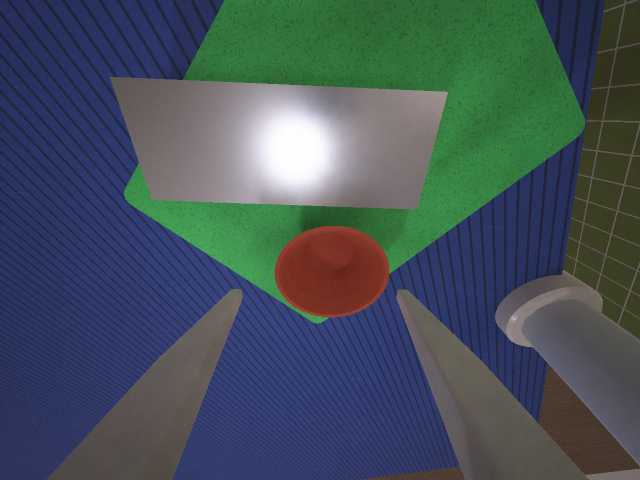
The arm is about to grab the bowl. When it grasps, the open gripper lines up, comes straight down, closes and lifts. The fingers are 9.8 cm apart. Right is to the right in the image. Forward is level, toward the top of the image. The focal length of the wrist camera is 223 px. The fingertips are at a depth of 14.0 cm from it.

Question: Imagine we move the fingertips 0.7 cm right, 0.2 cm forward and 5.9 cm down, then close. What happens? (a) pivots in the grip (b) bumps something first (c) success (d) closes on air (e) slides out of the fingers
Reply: c

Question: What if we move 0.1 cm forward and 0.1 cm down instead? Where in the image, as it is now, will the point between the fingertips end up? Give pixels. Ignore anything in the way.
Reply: (319, 291)

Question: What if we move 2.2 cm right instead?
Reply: (355, 293)
